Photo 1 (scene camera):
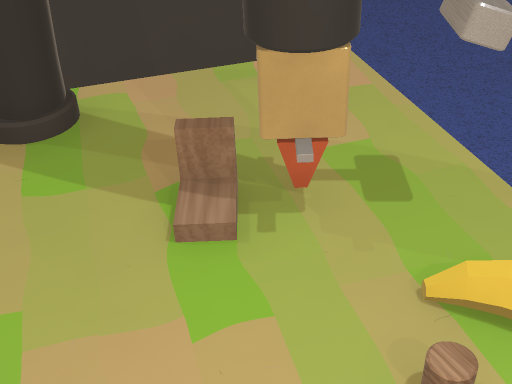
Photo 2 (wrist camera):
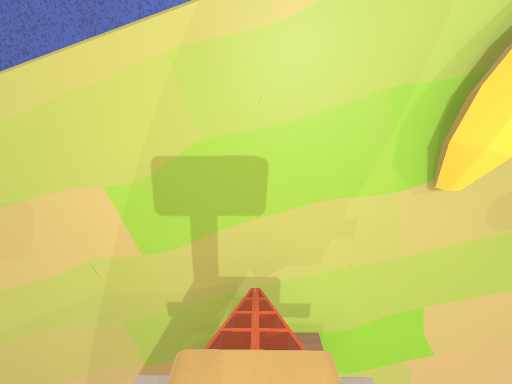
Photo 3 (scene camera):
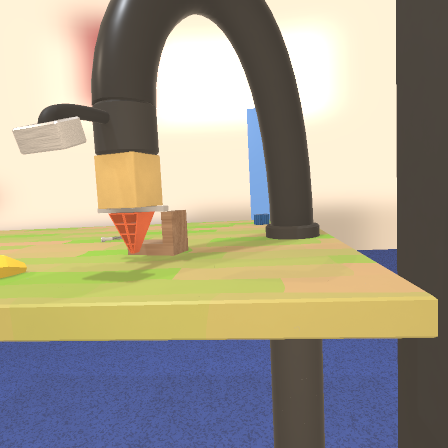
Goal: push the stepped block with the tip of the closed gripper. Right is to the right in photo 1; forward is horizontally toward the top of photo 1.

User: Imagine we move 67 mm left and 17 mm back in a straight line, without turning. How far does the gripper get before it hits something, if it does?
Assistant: About 33 mm
